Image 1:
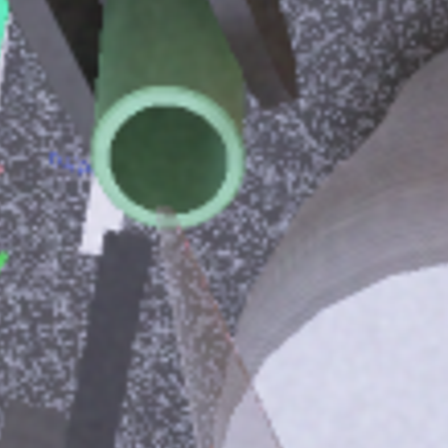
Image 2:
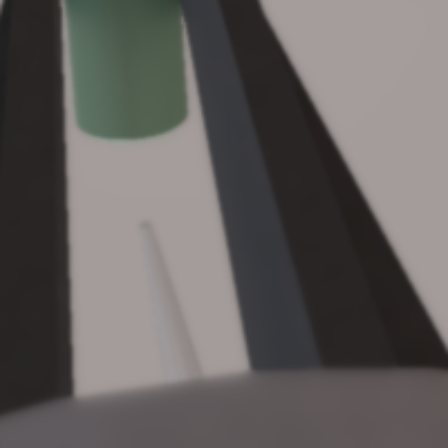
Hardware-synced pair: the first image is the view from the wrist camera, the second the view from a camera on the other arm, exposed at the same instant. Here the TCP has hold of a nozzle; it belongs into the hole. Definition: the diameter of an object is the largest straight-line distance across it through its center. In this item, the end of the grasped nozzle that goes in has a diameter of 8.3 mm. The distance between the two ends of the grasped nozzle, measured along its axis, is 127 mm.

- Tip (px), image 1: (165, 214)
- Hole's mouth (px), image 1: (168, 160)
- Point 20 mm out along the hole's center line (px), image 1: (164, 265)
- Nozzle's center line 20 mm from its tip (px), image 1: (205, 342)
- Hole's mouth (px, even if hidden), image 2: (132, 118)
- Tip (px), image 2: (145, 224)
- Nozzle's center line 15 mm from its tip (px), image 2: (168, 316)
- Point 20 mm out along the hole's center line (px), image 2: (143, 261)
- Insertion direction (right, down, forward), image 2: [-0.07, -0.96, -0.27]
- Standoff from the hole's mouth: 14 mm
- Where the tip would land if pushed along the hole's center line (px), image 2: (137, 123)
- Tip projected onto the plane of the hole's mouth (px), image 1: (167, 143)

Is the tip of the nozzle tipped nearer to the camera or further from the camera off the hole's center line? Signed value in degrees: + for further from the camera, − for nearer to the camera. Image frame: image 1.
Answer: -4

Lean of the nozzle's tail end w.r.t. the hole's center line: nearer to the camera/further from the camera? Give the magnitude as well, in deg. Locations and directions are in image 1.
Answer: Further, 4°

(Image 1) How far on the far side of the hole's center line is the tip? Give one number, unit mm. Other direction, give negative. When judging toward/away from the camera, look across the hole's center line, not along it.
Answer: -2

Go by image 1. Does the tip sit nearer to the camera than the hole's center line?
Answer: Yes

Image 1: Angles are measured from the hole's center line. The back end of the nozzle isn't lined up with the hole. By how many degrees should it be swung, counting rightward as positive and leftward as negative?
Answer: -11°

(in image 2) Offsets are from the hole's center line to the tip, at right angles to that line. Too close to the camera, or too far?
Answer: Too close.
